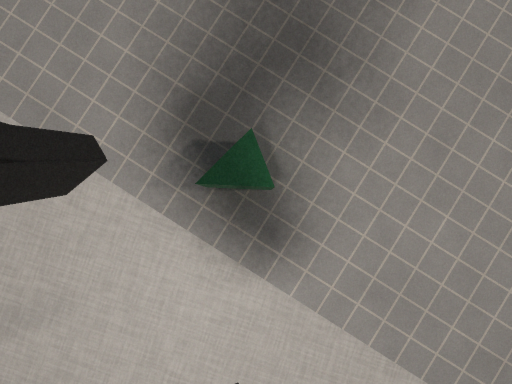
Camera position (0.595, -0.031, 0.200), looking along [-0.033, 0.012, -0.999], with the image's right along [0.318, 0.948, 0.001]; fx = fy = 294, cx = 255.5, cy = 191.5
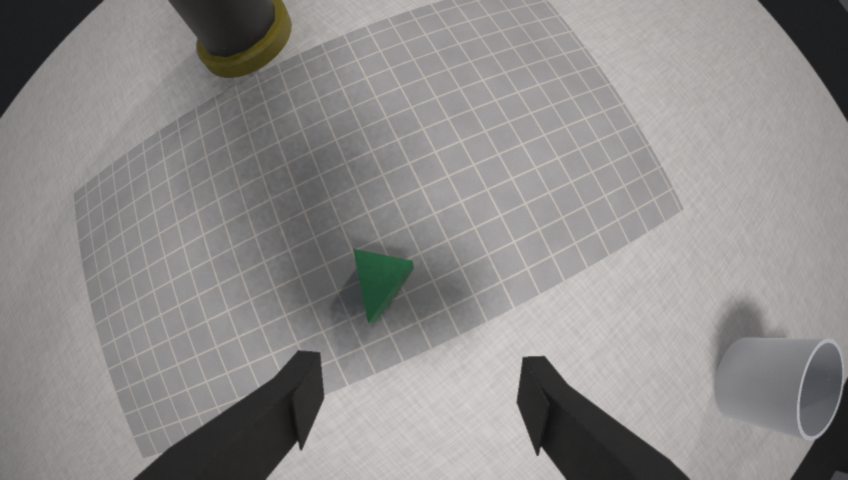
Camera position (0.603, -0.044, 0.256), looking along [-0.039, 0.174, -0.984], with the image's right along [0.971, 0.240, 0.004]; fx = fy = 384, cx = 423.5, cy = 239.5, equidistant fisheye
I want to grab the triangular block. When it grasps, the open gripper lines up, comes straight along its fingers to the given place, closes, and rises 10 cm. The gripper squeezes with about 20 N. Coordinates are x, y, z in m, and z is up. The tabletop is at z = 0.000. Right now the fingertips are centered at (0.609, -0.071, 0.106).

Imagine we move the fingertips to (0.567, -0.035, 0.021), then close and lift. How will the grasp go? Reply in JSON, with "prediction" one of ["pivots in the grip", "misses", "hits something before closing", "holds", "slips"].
{"prediction": "holds"}
